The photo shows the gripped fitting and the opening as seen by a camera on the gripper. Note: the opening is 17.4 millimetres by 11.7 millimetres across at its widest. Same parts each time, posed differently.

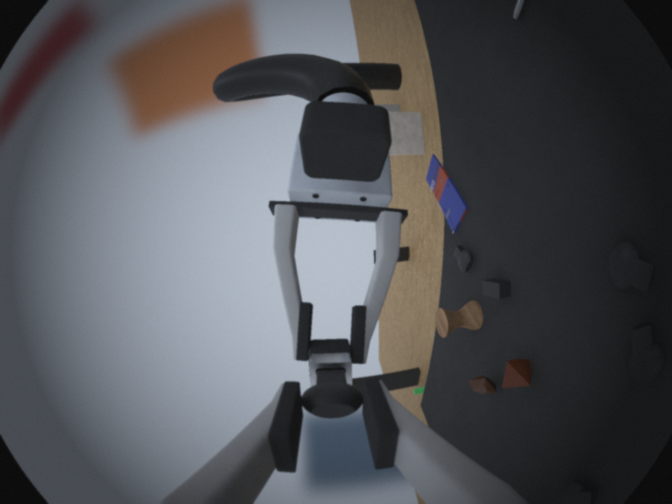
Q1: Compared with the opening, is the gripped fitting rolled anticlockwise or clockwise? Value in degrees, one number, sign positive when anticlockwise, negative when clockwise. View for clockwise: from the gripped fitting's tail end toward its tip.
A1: 0
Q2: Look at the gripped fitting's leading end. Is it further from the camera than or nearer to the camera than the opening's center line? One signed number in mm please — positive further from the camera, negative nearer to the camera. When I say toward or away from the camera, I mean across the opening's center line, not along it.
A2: 0.0
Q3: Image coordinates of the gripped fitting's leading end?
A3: (331, 377)
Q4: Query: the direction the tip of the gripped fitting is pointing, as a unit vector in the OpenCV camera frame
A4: [-0.04, 0.00, 1.00]

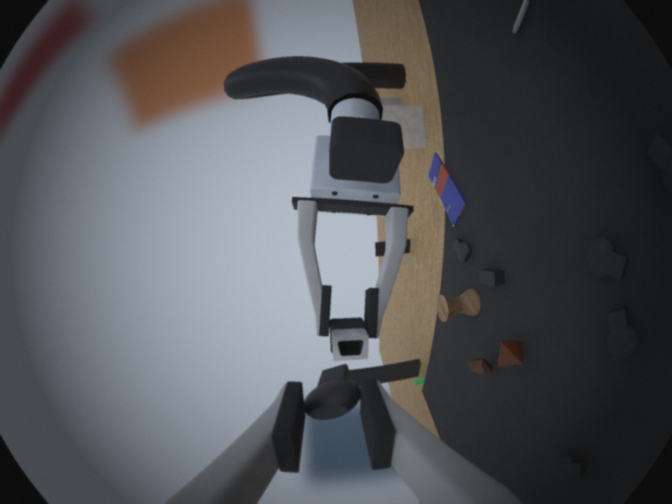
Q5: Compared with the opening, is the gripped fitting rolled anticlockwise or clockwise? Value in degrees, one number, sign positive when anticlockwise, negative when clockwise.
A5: 24
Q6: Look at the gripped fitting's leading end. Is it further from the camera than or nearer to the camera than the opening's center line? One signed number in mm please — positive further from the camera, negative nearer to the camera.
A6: 1.0
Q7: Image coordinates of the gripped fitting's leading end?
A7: (337, 373)
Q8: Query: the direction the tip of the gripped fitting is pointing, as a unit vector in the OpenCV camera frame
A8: [0.14, -0.14, 0.98]

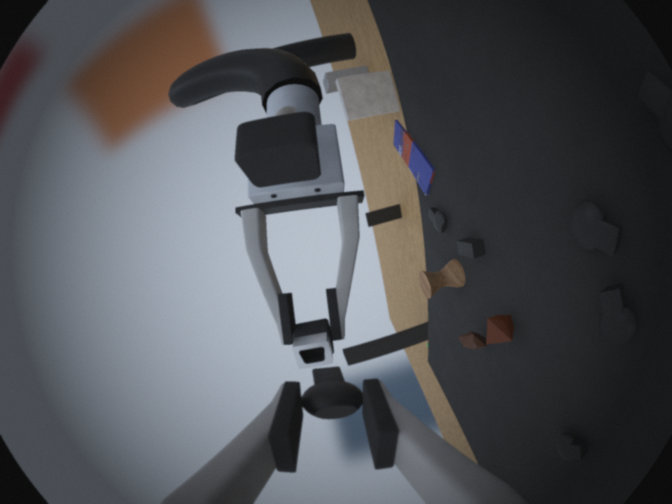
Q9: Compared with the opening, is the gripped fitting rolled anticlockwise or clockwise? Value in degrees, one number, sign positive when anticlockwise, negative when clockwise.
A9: -10
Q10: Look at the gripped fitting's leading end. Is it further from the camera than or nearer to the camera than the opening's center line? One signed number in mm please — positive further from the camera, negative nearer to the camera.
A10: -3.6
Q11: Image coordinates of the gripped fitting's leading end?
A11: (326, 374)
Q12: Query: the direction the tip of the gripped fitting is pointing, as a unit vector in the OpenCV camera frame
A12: [-0.17, -0.10, 0.98]

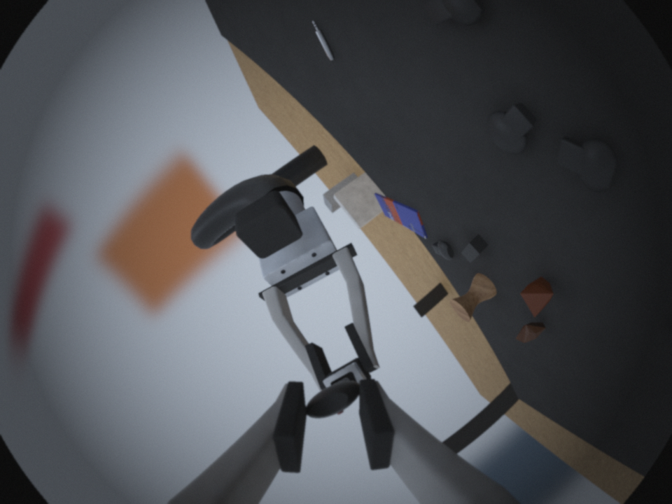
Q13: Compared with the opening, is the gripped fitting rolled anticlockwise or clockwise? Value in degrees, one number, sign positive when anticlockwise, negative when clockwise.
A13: 0
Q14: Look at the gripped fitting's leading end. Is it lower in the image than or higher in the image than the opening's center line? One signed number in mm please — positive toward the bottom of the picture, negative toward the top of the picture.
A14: -0.3
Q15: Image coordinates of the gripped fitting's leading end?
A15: (340, 390)
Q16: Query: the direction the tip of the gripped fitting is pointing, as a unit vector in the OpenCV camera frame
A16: [0.17, 0.34, 0.92]

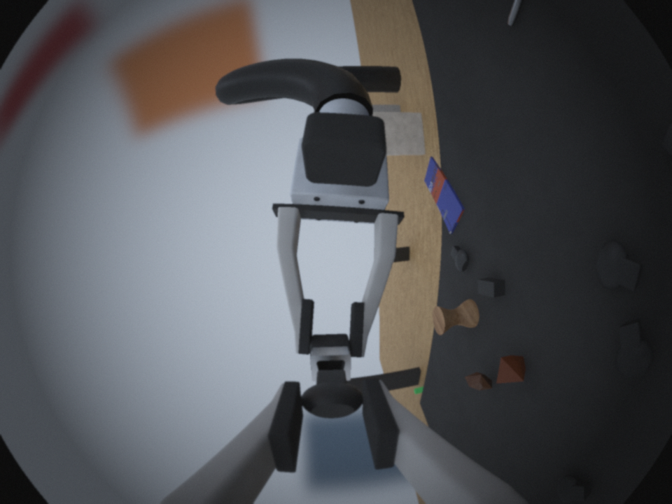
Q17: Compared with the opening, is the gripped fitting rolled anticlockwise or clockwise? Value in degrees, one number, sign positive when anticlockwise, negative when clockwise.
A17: 0
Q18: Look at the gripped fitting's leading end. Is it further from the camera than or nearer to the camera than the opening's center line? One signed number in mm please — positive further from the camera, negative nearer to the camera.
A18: 0.0
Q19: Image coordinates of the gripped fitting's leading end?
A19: (331, 377)
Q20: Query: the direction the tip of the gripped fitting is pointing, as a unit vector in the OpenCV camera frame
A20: [-0.04, 0.00, 1.00]

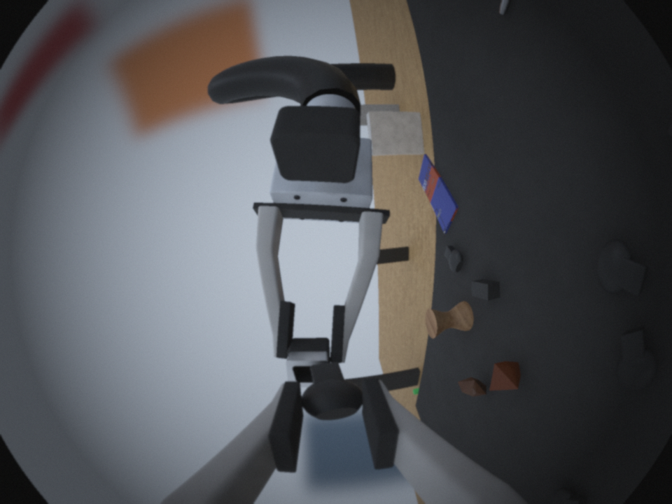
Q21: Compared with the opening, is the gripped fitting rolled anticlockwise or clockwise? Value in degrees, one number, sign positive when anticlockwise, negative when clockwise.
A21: 0
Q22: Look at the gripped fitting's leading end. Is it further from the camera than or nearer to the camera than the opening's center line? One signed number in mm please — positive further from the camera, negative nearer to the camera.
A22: -7.1
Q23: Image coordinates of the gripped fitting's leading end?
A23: (324, 369)
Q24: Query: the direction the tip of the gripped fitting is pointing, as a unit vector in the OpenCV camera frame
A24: [-0.21, -0.25, 0.95]

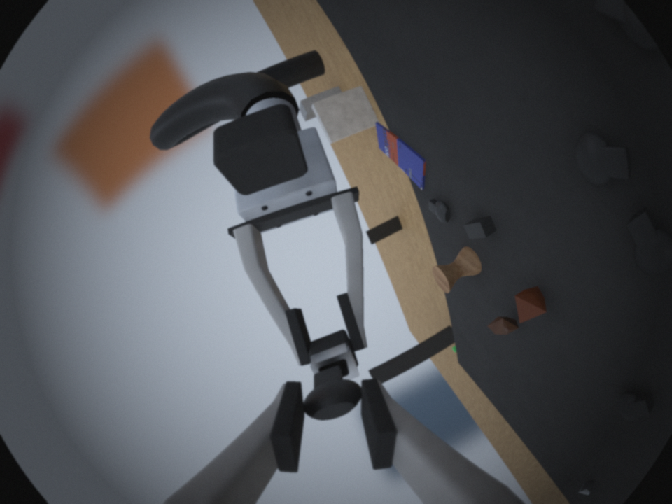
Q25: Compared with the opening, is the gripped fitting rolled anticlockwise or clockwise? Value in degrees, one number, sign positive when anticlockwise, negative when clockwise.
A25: -1
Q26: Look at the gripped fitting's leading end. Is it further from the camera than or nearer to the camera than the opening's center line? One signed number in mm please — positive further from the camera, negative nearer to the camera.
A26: 1.2
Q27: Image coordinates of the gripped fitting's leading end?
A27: (329, 376)
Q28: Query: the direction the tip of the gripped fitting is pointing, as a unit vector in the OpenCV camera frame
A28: [-0.08, -0.04, 1.00]

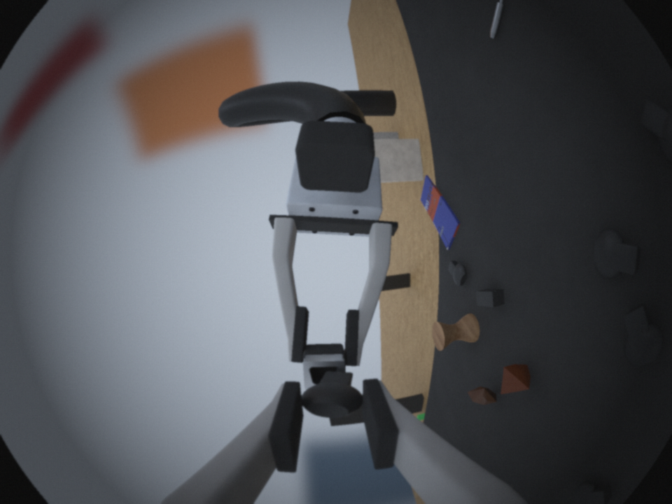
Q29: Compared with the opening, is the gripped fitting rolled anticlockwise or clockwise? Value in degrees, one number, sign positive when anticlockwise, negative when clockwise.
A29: 1
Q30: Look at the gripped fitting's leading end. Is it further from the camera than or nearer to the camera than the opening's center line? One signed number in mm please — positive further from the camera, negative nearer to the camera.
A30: 0.7
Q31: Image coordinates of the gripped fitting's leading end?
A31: (339, 379)
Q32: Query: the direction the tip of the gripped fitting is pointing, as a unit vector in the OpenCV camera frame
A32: [0.19, 0.04, 0.98]
